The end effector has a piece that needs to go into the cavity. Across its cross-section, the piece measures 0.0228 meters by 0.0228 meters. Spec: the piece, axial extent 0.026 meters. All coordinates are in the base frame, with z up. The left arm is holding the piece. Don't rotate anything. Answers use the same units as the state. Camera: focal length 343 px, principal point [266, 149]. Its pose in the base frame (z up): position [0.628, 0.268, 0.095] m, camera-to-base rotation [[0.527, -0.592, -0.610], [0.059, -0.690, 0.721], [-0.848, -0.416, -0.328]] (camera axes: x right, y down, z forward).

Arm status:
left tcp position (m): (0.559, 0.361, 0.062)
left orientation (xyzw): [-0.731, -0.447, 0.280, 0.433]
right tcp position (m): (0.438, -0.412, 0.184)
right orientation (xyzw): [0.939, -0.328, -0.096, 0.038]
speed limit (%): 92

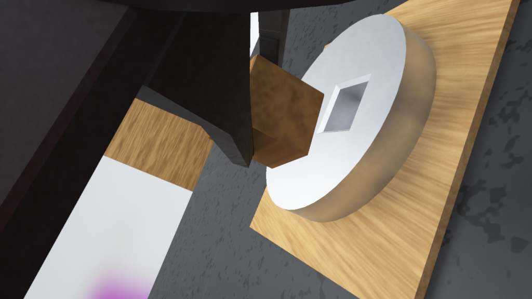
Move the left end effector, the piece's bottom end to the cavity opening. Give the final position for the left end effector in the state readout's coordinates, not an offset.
(0.555, 0.403, 0.034)
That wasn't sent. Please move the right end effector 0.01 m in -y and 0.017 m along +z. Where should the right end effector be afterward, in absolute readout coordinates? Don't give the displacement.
(0.438, -0.422, 0.201)
